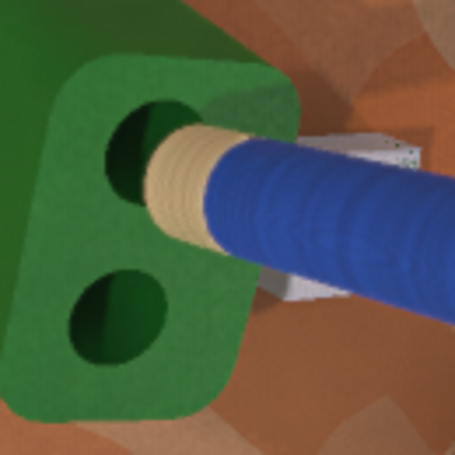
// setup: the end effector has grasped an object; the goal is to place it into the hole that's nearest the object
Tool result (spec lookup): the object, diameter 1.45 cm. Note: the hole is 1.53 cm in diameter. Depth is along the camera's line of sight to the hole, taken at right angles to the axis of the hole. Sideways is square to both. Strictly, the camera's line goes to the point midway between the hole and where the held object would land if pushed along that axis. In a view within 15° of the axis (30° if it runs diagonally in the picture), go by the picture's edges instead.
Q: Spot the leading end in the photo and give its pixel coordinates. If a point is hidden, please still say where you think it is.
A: [190, 182]

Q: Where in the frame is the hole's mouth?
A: [156, 153]

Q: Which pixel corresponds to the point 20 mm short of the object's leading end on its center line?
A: [282, 205]

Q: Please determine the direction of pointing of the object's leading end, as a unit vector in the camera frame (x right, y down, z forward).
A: [-0.48, -0.25, 0.84]

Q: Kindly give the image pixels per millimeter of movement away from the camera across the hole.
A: 6.2

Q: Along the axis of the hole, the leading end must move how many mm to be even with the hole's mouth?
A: 16.4 mm

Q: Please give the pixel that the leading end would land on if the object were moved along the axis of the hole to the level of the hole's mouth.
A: [136, 134]

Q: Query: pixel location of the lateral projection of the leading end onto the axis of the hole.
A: [210, 201]

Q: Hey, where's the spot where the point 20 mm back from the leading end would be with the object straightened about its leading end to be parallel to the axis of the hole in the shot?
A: [264, 248]

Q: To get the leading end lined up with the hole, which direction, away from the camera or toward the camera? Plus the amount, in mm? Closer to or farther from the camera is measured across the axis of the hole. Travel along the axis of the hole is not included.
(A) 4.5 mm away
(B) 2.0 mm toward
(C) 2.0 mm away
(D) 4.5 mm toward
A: A

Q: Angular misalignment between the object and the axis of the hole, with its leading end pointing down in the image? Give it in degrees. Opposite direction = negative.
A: 15

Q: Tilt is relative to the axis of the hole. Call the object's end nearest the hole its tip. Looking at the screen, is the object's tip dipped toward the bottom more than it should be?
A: Yes

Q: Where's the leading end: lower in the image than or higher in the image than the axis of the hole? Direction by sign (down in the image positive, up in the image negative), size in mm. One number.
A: -0.2

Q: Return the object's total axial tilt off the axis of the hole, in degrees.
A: 15
